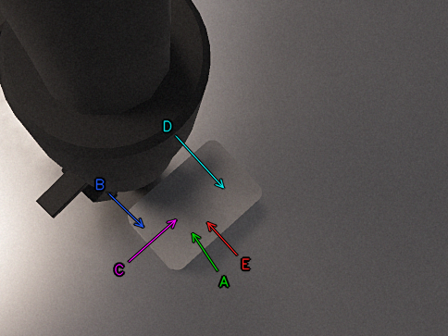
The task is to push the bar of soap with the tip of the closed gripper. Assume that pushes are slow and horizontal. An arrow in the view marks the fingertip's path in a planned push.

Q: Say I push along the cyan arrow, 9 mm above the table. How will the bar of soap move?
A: It slides, and turns clockwise by about 40° (seen from above).
